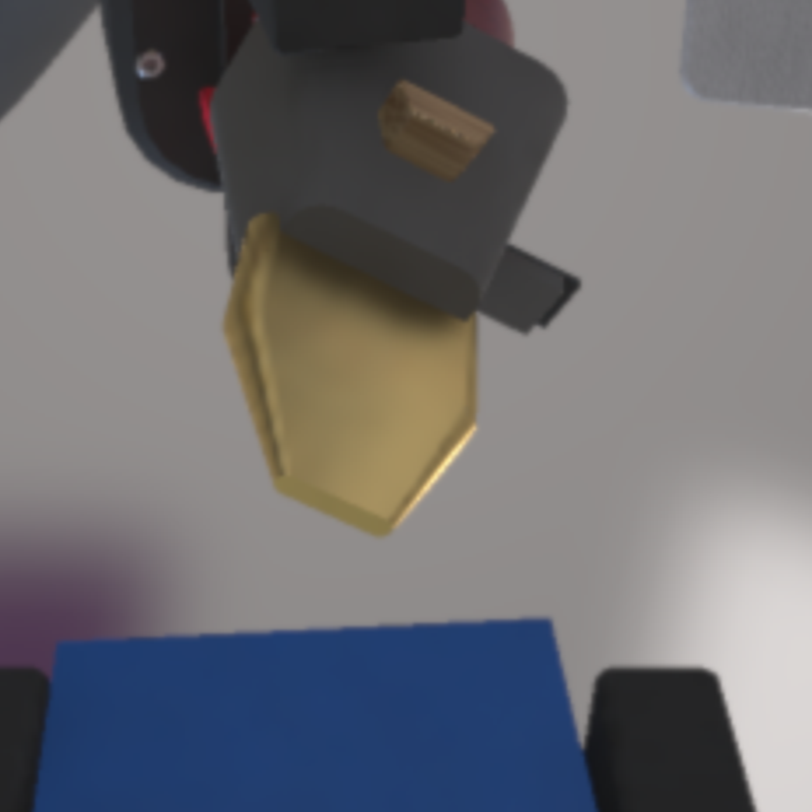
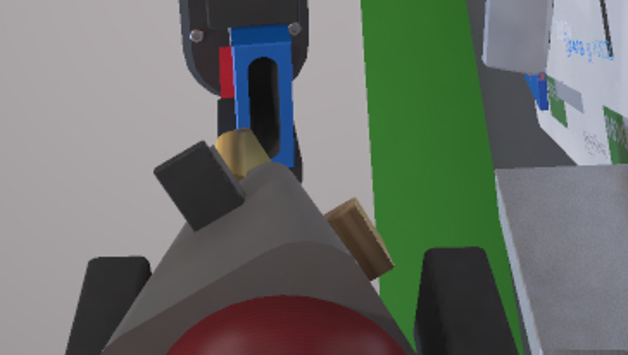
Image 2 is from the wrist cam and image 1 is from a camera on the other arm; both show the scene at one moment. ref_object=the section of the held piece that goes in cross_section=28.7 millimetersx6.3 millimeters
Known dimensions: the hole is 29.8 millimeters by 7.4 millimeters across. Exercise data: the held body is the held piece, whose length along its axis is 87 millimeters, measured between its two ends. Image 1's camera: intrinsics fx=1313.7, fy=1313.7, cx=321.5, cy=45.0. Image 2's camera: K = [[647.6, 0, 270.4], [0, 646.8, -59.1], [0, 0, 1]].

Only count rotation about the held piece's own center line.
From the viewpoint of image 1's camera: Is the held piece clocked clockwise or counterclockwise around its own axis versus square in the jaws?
Clockwise
